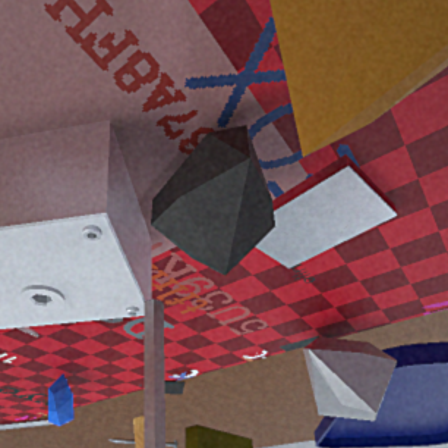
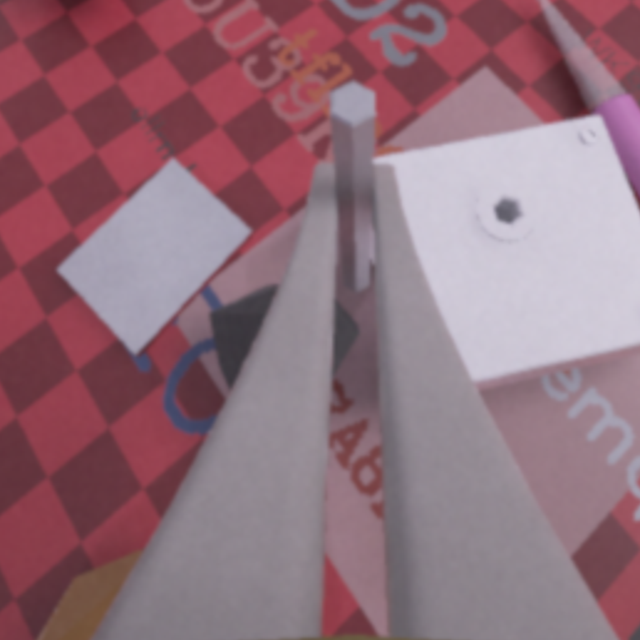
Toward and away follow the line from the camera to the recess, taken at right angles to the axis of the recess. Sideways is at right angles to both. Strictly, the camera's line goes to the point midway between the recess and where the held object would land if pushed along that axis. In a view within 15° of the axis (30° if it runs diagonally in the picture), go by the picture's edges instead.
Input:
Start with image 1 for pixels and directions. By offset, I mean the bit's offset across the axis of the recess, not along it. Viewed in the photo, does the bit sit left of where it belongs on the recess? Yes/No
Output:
No
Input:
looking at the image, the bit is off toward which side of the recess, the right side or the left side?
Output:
the right side
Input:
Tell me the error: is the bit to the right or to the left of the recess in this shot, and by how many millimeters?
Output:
To the right, 34 millimeters
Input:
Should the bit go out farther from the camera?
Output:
Yes
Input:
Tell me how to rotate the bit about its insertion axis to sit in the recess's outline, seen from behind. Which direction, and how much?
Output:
Counterclockwise, 11 degrees
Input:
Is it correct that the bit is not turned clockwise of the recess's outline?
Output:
No
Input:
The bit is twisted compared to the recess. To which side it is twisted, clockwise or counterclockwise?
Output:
Clockwise
